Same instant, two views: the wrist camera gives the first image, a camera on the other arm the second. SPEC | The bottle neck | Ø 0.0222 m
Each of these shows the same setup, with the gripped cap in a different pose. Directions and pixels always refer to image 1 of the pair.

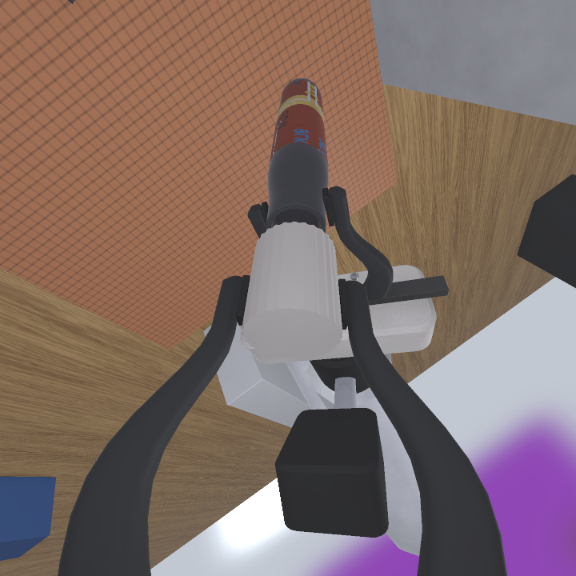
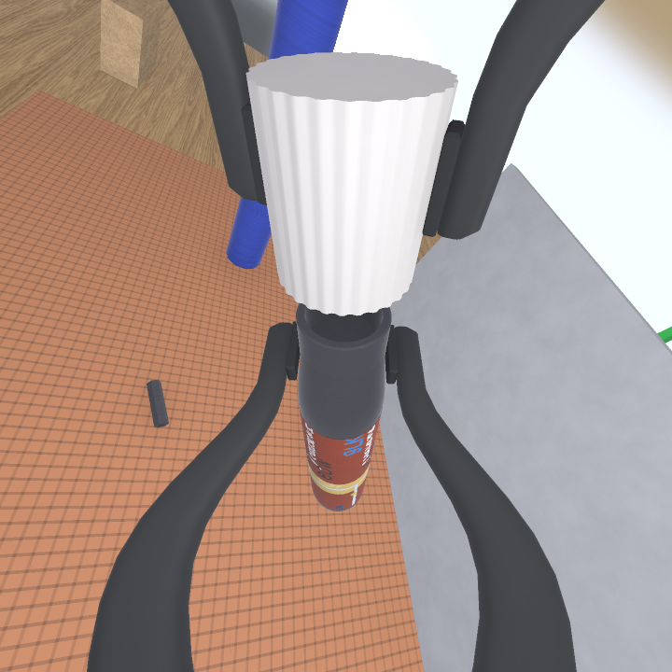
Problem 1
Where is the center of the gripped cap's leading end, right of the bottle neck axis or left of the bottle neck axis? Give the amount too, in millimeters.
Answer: 0.0 mm
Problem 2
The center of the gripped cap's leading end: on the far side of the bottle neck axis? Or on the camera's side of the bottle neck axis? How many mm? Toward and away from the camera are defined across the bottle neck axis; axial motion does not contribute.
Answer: 0.0 mm
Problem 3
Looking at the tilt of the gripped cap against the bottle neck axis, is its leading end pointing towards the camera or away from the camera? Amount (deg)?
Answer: 0°
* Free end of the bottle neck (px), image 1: (296,229)
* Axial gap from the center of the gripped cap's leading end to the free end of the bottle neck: 12.4 mm

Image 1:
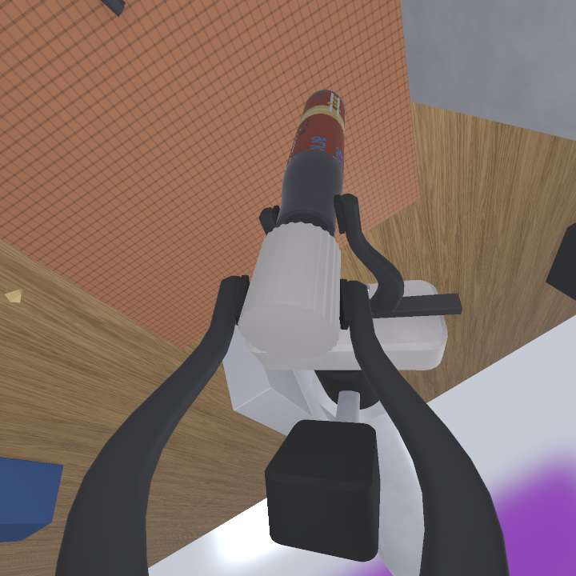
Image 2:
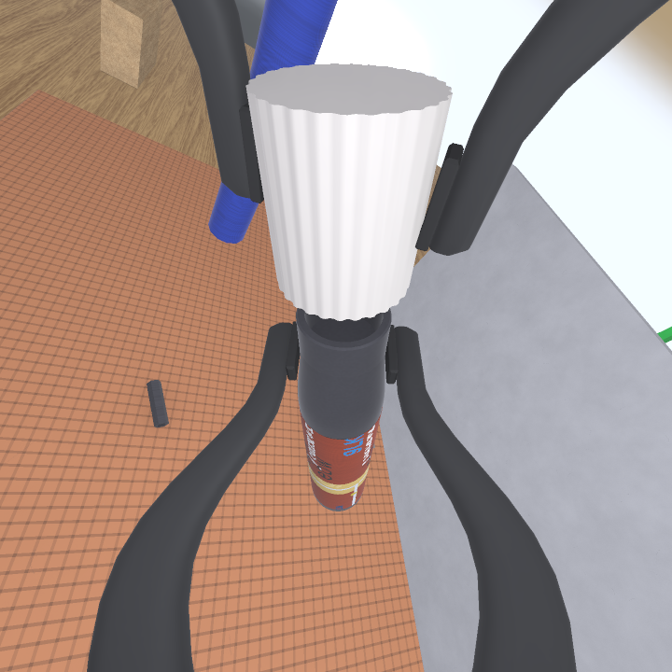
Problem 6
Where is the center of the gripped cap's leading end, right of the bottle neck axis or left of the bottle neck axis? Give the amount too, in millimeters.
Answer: Left, 0.3 mm
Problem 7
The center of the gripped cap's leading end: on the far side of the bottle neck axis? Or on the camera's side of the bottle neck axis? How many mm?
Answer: Far side, 0.1 mm
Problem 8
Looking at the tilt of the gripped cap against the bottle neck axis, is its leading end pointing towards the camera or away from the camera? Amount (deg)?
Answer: 0°
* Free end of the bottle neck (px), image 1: (304,234)
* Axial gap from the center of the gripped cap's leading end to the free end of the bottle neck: 11.1 mm

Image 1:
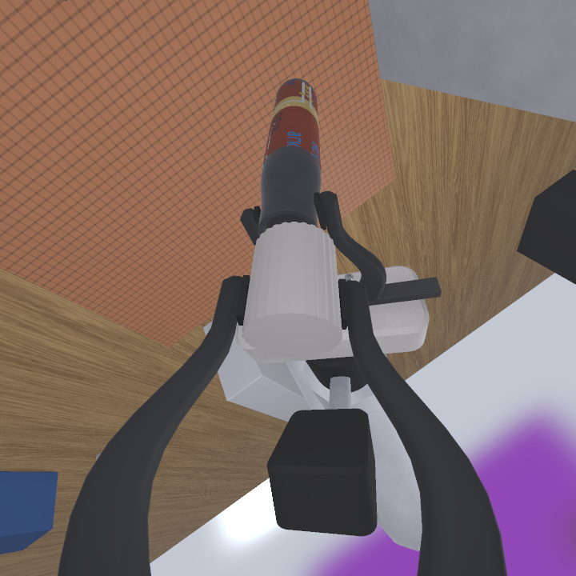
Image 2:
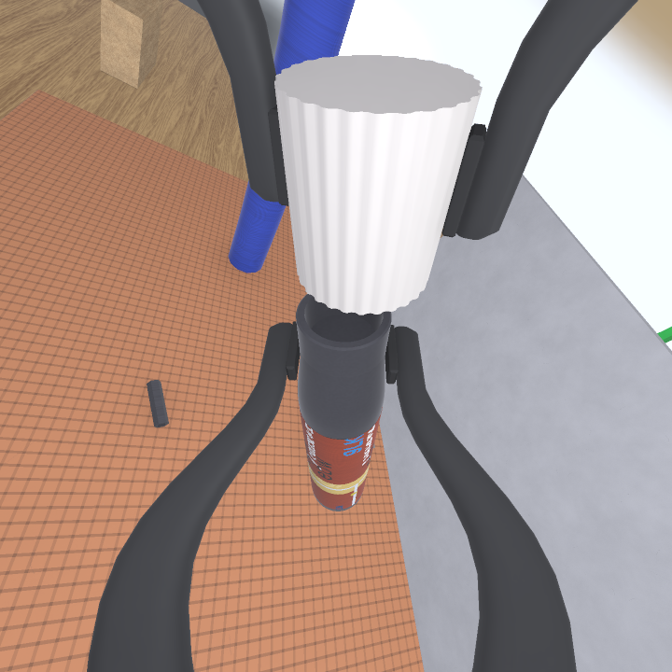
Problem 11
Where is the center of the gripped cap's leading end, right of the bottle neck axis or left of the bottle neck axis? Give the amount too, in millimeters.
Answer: Right, 2.9 mm
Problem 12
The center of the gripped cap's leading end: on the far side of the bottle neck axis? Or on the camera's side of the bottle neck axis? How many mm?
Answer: Camera's side, 2.6 mm
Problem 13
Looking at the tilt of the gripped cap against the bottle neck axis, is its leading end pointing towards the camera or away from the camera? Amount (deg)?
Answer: Towards, 2°
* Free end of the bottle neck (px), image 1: (287,234)
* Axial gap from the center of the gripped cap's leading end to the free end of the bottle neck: 11.7 mm

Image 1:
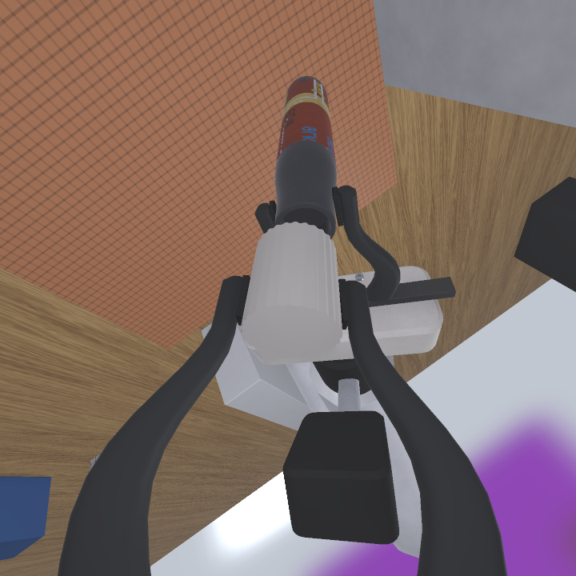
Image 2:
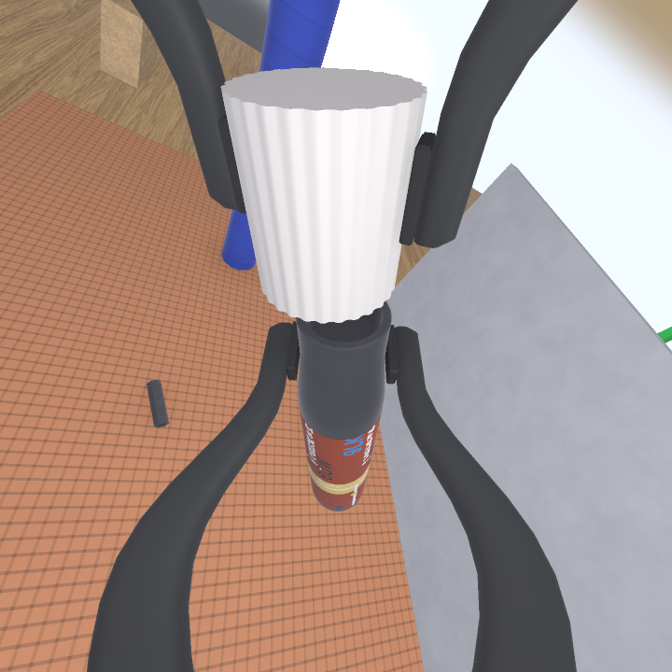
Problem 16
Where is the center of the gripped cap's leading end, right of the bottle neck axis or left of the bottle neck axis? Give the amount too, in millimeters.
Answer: Left, 3.0 mm
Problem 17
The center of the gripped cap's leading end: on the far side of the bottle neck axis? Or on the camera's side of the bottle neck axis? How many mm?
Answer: Far side, 1.9 mm
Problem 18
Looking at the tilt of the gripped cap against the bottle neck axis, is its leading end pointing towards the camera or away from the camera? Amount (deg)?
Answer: Away, 2°
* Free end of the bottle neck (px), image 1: (305,229)
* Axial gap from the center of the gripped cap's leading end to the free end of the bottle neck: 11.0 mm
